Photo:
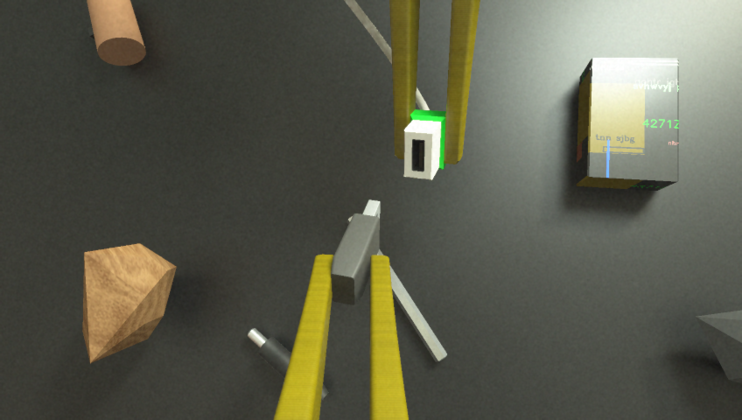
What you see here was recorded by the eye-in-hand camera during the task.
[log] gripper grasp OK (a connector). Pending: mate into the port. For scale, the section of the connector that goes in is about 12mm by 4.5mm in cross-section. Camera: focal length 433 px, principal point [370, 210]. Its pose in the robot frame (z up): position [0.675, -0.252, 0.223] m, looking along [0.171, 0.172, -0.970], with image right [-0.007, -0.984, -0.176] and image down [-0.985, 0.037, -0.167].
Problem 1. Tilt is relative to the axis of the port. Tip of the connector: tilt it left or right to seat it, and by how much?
Right by 5°

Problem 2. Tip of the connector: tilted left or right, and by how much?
Left by 5°

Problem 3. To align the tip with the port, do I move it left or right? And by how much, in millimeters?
14.7 mm right

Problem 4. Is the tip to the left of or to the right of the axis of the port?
Left

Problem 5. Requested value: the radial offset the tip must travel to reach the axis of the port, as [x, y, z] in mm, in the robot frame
[15.2, -17.0, 15.7]

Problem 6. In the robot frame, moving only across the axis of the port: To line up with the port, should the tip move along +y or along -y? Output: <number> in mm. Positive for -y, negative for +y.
17.0

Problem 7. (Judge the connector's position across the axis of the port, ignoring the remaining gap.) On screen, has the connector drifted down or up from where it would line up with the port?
Down

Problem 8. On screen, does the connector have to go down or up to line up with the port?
Up

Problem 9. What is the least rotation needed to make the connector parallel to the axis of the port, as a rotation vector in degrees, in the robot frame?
[-3, 7, -4]

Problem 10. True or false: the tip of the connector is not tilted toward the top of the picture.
False

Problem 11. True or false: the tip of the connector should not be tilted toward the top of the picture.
True

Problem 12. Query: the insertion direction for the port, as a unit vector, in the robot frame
[0.59, -0.20, -0.78]

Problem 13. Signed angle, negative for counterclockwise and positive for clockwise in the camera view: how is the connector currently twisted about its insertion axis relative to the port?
4°

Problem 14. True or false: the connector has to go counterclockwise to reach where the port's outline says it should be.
True.

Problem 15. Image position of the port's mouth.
[418, 155]

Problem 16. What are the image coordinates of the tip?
[374, 212]

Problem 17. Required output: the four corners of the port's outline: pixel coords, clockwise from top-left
[412, 139], [425, 140], [424, 172], [411, 170]

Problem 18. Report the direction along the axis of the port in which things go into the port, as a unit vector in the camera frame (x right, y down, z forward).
[0.33, -0.45, 0.83]

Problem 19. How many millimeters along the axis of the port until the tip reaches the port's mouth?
5.8 mm

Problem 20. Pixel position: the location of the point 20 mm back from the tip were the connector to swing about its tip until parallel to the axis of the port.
[355, 239]
